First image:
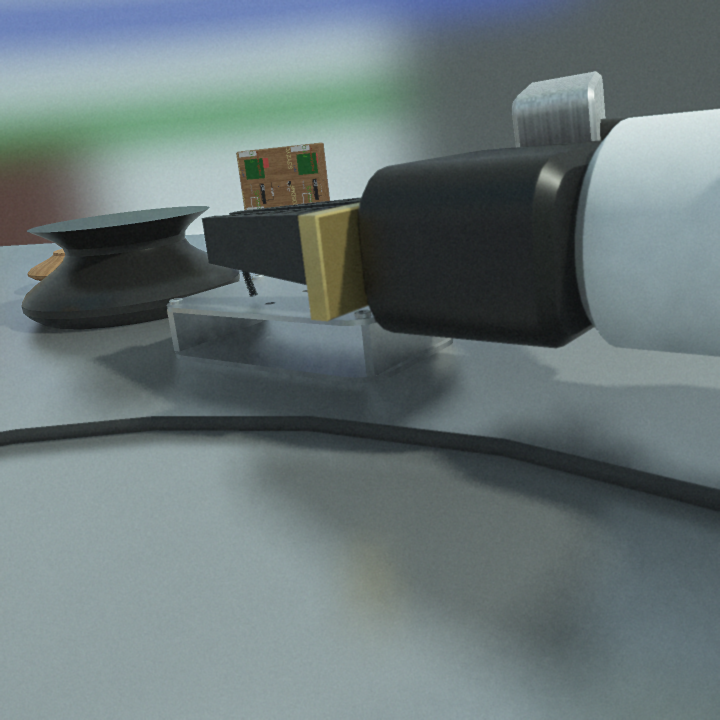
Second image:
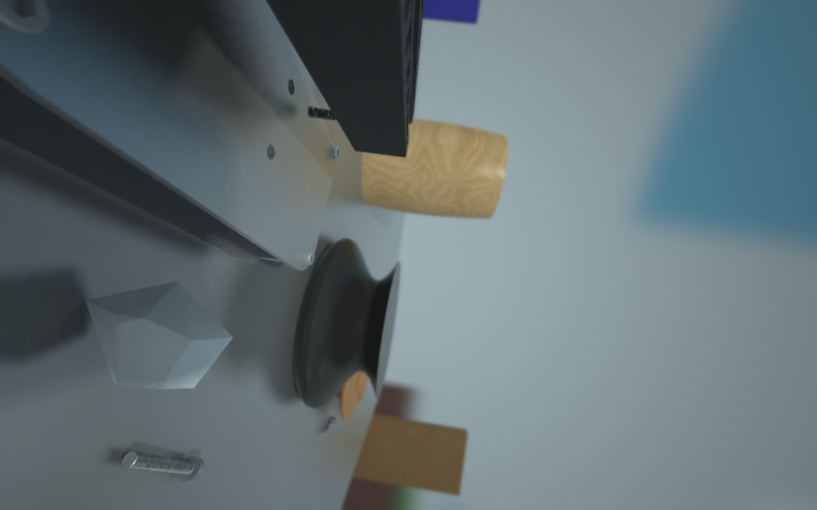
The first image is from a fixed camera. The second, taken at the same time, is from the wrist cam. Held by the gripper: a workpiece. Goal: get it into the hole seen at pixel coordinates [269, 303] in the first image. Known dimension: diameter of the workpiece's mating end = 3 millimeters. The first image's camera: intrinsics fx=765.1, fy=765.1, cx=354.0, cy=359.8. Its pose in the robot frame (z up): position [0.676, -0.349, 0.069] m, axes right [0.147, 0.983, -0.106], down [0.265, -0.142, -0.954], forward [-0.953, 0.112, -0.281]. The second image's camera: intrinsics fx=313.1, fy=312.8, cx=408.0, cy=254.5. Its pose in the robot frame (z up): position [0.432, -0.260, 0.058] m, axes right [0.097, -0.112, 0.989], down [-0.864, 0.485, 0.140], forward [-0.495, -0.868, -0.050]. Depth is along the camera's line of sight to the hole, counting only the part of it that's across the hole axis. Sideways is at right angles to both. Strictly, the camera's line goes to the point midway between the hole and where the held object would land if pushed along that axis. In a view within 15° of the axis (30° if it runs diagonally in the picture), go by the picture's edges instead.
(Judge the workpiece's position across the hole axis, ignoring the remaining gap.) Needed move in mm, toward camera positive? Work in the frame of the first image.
5.7 mm

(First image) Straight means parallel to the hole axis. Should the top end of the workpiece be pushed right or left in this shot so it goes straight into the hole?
Right.

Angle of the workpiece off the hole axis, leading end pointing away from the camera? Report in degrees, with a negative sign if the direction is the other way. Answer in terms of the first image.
-3

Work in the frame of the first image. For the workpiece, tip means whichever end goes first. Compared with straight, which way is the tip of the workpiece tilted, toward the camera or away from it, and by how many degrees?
Toward the camera, 3°

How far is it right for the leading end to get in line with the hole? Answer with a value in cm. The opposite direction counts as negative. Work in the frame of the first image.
0.49

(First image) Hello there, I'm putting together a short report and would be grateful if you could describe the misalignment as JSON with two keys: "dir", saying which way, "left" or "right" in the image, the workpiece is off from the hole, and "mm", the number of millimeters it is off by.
{"dir": "left", "mm": 4.9}
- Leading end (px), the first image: [253, 295]
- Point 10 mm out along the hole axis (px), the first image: [265, 273]
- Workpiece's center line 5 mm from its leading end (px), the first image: [248, 281]
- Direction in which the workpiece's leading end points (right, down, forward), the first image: [0.31, 0.92, 0.24]
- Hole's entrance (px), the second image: [291, 87]
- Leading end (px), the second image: [308, 111]
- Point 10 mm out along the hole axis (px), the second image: [330, 91]
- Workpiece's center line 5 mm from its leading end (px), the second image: [327, 114]
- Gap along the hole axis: 0.21 cm
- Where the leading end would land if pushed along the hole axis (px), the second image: [300, 110]
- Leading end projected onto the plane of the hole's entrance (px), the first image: [254, 302]
